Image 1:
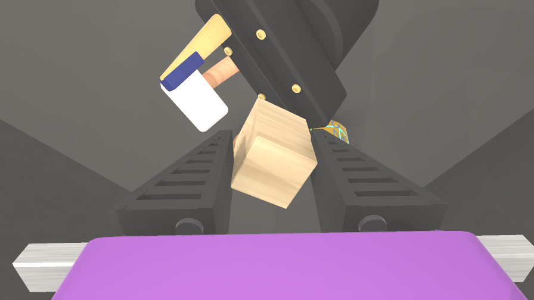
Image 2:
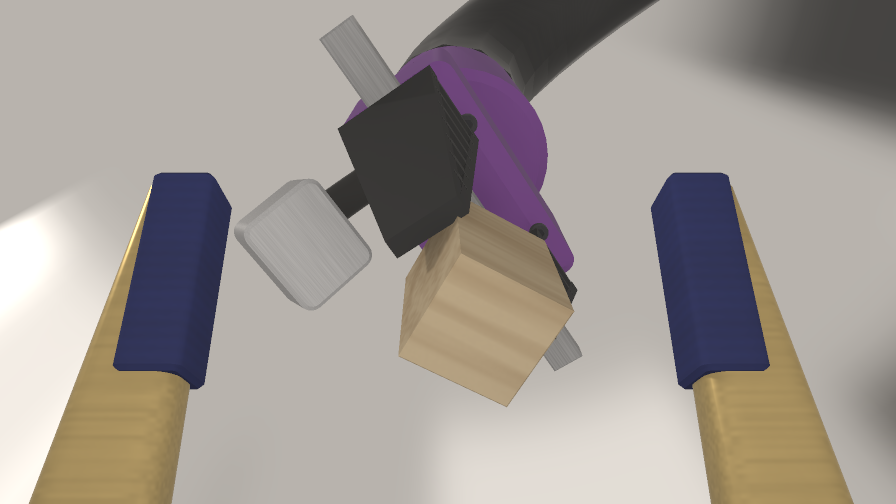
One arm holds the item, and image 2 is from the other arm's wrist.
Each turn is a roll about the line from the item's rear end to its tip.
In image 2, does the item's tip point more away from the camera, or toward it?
toward

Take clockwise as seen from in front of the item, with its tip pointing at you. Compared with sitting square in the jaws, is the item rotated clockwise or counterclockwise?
counterclockwise
